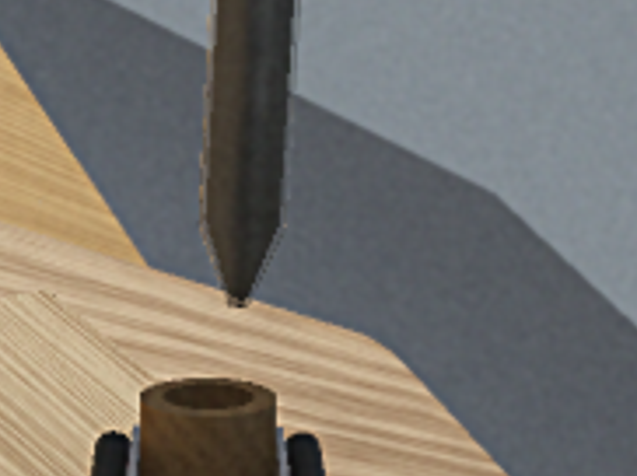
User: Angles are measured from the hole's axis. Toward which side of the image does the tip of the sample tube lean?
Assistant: Left
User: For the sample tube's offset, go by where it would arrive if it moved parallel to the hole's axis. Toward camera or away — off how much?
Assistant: 3.7 mm toward the camera.
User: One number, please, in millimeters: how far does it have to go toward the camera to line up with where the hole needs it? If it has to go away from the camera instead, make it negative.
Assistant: -3.7 mm
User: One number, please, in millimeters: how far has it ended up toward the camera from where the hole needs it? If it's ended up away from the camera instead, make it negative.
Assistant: +3.7 mm
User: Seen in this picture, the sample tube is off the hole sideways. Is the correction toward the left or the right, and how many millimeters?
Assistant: Toward the left, 3.4 mm
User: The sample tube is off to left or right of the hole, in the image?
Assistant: Right
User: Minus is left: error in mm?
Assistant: 3.4 mm
